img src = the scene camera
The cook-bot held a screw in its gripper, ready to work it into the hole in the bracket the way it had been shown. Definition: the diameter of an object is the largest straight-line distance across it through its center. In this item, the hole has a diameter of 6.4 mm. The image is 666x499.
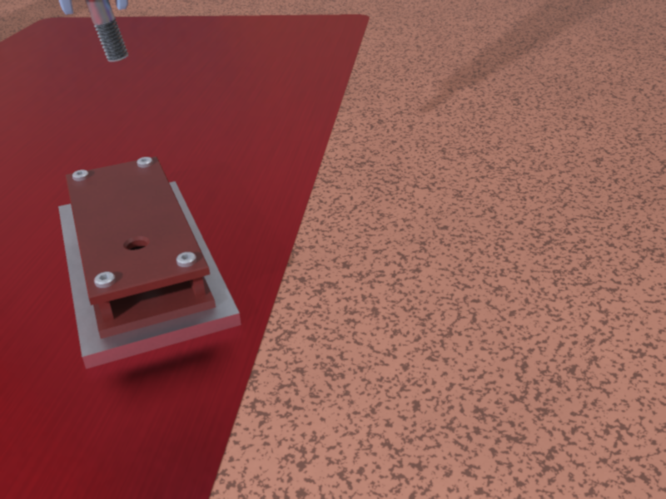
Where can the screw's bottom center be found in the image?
(118, 57)
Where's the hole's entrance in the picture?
(136, 243)
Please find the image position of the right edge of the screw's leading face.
(128, 54)
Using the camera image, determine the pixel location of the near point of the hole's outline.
(137, 248)
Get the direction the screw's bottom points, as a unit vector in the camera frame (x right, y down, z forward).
[0.18, 0.79, 0.58]
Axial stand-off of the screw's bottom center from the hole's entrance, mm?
59 mm
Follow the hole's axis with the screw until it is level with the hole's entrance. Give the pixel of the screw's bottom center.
(157, 239)
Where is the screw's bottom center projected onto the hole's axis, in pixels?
(93, 61)
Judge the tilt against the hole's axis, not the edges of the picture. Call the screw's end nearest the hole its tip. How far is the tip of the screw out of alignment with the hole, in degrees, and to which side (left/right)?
8 degrees, right
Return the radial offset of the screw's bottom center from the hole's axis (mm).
7 mm
